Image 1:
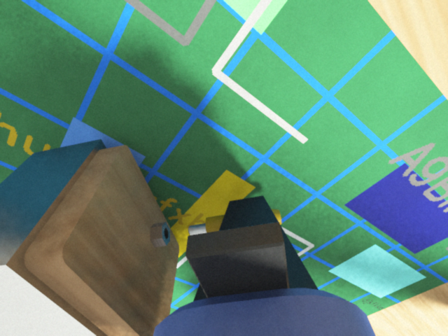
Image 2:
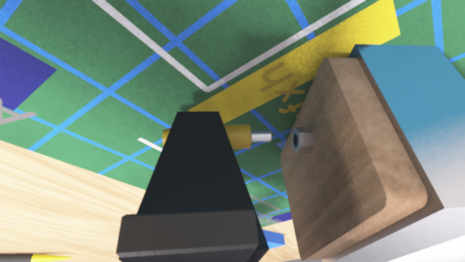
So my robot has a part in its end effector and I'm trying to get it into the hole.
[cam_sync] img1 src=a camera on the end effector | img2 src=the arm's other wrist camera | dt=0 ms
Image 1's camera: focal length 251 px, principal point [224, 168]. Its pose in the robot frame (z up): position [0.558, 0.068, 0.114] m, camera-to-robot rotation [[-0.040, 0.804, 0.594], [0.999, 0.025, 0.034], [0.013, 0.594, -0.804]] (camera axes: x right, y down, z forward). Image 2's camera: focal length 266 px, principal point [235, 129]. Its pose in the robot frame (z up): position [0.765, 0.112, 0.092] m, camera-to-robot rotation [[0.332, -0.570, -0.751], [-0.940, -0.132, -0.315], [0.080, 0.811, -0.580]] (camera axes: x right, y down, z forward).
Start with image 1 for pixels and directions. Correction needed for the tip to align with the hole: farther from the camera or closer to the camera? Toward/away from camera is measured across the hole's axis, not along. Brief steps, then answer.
Image 1: tip at [189, 230], hole at [166, 233]
Image 2: tip at [271, 136], hole at [295, 140]
Let g be the gap along the axis, d the offset away from image 1's camera, and s the offset downward in image 1
s ≈ 0.5 mm
In image 1 it looks 12.6 mm out along the axis: 0.93 g + 0.36 d = 12.6
In image 2 it looks -2.3 mm across the axis (down is positive): -0.96 d + 0.27 s = -2.3
Solving: g = 12.6 mm, d = 2.5 mm
So: Closer

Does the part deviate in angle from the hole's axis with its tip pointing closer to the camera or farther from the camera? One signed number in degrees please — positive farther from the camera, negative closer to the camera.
0

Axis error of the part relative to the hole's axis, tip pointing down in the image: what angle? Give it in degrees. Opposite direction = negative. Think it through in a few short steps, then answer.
Tip at [189, 230]
50 mm back along its center line: [278, 217]
If it were straight, that would be at [278, 217]
The difference has a component of 0.0 px up in the image
At about 1.9 px/mm, that's 0.0 / 1.9 = 0.0 mm
Its rear end leans asin(0.0 / 50) = 0° that way
So: 0
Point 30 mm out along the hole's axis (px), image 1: [218, 225]
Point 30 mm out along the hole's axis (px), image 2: [235, 141]
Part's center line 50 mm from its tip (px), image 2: [166, 137]
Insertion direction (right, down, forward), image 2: [0.99, -0.01, 0.12]
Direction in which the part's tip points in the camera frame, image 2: [0.99, -0.01, 0.12]
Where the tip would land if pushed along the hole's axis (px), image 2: [296, 135]
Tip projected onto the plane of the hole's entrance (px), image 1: [167, 234]
